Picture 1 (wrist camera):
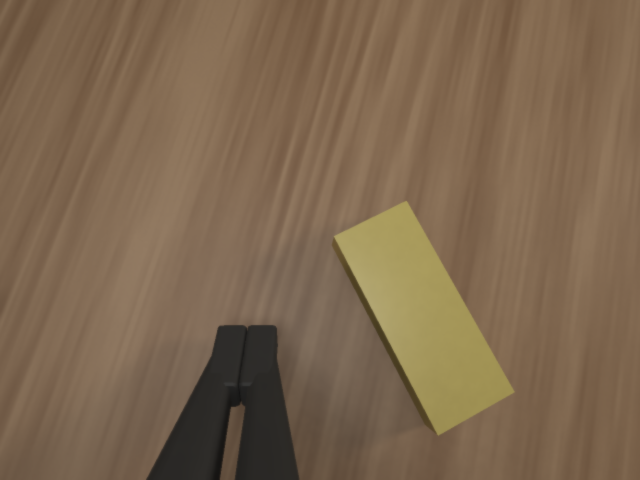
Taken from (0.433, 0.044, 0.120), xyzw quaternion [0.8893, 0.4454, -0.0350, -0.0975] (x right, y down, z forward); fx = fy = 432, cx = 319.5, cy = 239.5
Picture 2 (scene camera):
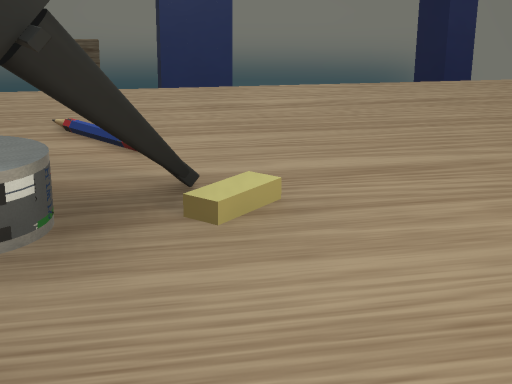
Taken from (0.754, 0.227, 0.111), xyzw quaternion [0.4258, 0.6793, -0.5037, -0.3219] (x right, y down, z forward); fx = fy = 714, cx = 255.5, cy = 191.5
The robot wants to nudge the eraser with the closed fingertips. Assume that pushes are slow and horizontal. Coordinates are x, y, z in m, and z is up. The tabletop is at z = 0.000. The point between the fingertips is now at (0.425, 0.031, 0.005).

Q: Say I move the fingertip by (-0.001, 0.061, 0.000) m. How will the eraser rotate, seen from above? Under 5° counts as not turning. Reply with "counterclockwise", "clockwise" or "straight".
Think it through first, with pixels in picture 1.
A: The push goes from (248, 335) to (426, 196).
In picture 1, it goes mostly right.
The center of mass is at (415, 312).
The push's line passes above the center of mass.
Pushing right, above the center of mass, turns it clockwise.
Answer: clockwise

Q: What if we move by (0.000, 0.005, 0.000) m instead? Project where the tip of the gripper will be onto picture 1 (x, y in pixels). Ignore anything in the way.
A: (263, 324)
